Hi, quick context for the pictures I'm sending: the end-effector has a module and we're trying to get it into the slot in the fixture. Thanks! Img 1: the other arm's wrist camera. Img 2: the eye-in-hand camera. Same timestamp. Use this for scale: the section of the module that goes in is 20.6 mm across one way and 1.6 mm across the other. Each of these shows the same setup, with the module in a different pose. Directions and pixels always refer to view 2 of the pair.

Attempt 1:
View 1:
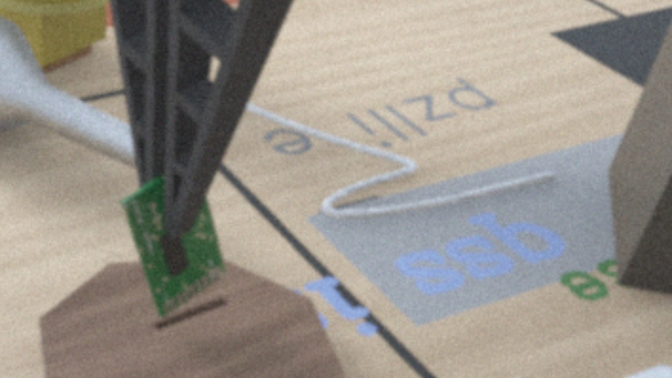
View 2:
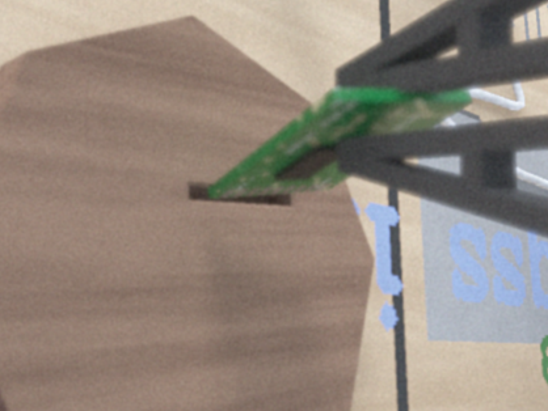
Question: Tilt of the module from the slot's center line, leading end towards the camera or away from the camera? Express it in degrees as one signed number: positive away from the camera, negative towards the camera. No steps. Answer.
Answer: 14

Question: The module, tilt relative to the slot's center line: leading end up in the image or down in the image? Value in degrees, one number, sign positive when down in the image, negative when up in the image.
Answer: 11

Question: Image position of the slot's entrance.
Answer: x=245, y=196

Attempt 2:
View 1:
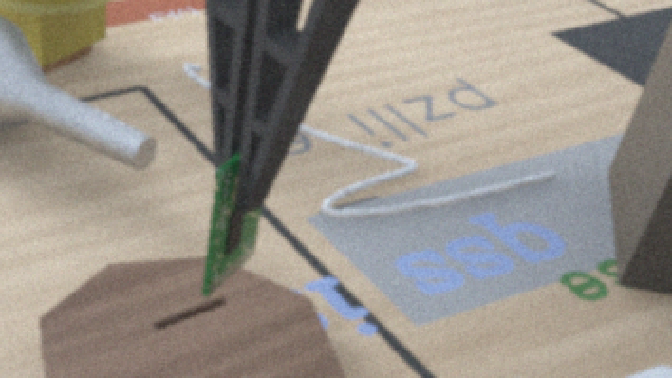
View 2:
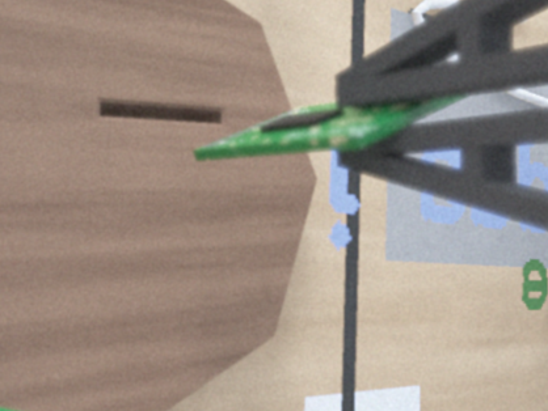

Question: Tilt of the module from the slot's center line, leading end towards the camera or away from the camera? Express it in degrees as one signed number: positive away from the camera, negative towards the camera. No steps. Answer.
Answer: 2

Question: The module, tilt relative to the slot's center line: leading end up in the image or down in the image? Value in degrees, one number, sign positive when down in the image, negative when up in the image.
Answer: -2

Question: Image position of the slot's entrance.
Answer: x=165, y=113

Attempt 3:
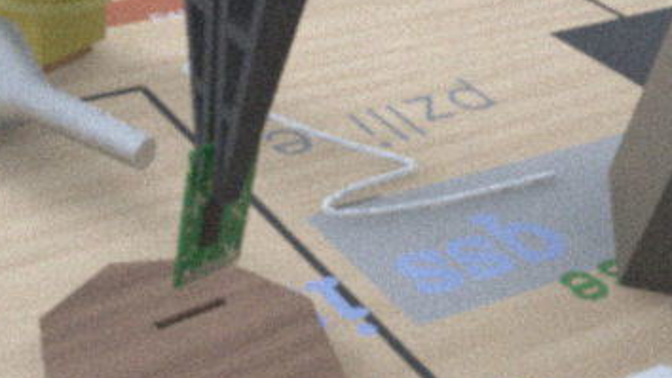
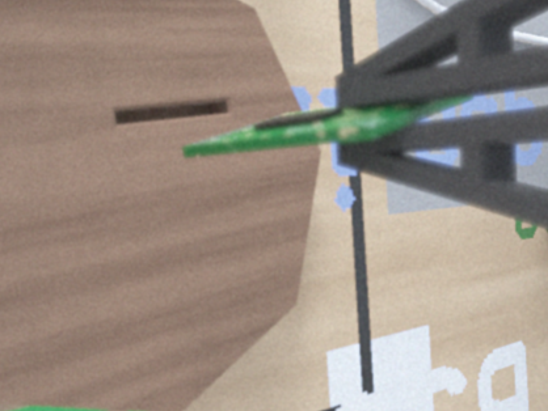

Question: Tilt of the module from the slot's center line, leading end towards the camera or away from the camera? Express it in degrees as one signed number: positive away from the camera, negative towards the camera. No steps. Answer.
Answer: -2

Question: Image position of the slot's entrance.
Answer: x=176, y=111
